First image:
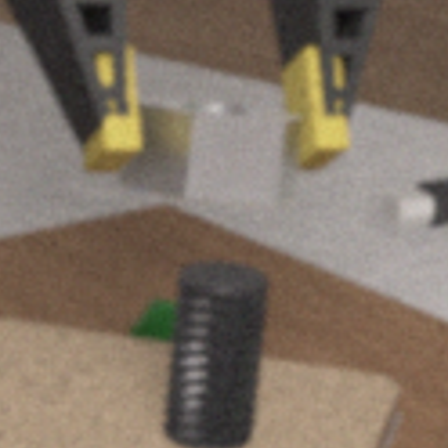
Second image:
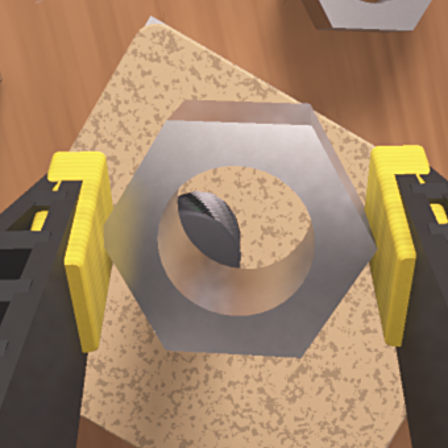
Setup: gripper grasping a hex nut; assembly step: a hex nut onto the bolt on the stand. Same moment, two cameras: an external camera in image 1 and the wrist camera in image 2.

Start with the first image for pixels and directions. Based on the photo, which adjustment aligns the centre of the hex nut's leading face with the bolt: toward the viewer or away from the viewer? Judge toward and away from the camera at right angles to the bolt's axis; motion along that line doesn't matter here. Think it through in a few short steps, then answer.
Leading end at (206,192), bolt at (224,275)
Gap along the axis ≈ 27.1 mm
Pushed straight on, it lands at (196,299)
Its miss has a component of 26.1 px toward the viewer
Scale that way ≈ 1.34 px/mm
Offset = 26.1 / 1.34 = 19.5 mm
Answer: away
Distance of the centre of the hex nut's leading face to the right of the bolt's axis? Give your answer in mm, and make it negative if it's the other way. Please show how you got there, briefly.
Leading end at (206,192), bolt at (224,275)
Gap along the axis ≈ 27.1 mm
Pushed straight on, it lands at (196,299)
Its miss has a component of 25.3 px to the left
Scale that way ≈ 4.07 px/mm
Offset = 25.3 / 4.07 = 6.2 mm
Answer: -6.2
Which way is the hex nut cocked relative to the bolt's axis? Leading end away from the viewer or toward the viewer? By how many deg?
toward, 11°
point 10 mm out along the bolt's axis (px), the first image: (228,237)
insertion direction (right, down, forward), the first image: [-0.12, 0.97, 0.21]
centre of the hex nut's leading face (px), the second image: (244,204)
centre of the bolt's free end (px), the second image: (187,264)
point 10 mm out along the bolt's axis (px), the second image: (184,273)
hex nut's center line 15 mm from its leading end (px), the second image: (238,231)
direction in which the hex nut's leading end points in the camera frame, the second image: [0.08, -0.21, 0.97]
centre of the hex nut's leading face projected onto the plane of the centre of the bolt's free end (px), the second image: (243,189)
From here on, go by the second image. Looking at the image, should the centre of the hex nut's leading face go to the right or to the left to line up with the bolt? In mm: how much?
left, 12.2 mm
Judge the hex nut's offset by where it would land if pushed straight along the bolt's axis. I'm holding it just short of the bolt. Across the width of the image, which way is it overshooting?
To the right.
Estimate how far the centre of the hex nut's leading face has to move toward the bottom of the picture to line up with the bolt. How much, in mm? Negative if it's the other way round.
16.3
